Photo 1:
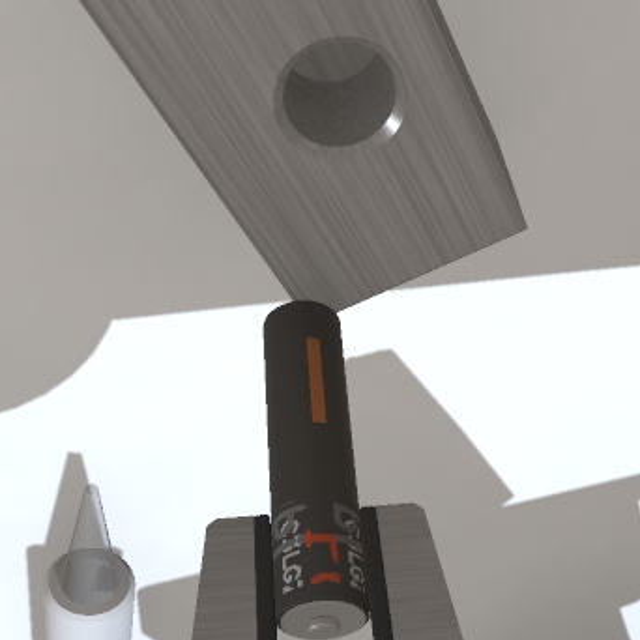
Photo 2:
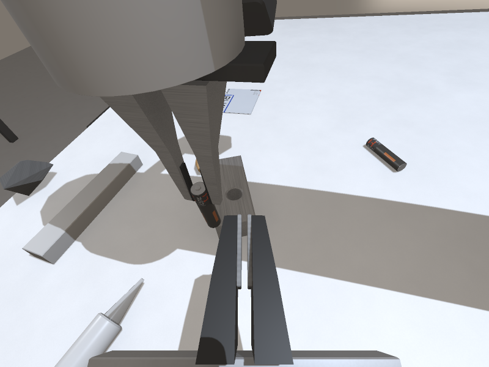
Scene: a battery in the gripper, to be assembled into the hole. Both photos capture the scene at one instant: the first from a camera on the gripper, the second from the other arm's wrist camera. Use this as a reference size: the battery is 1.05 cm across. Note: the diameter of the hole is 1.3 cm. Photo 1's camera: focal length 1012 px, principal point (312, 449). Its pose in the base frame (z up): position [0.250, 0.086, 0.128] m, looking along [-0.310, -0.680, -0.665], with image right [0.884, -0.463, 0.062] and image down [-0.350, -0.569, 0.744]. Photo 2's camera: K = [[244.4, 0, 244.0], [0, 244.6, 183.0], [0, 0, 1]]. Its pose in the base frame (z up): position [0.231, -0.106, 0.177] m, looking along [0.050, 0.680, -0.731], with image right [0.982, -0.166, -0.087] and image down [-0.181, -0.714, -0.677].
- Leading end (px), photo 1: (301, 325)
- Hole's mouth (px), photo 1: (340, 101)
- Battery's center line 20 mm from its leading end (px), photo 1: (310, 445)
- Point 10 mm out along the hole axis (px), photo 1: (347, 150)
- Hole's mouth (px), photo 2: (234, 193)
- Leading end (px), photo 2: (214, 221)
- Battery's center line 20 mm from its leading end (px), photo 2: (207, 208)
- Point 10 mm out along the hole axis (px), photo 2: (232, 185)
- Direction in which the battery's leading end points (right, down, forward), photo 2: [0.12, 0.59, 0.80]
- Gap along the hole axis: 1.6 mm
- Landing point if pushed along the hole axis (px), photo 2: (214, 223)
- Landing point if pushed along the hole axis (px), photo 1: (300, 317)
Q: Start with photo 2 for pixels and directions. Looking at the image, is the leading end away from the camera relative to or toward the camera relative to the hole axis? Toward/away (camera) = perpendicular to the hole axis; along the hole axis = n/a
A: Toward
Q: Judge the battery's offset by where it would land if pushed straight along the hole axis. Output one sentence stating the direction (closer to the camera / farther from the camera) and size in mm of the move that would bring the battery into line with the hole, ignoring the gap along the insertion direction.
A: Move it 24.4 mm farther from the camera.
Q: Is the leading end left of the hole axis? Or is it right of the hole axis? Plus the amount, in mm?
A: 20.8 mm left
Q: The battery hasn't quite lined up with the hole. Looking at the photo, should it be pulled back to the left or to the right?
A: It should be pulled back to the right.
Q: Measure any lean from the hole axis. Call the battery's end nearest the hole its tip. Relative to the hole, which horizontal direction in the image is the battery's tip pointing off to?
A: Right
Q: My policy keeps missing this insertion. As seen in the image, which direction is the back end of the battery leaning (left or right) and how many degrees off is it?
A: Left, 4 degrees
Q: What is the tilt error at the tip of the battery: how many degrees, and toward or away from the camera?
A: 5° away from the camera
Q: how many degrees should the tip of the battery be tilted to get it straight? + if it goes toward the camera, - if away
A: +5°
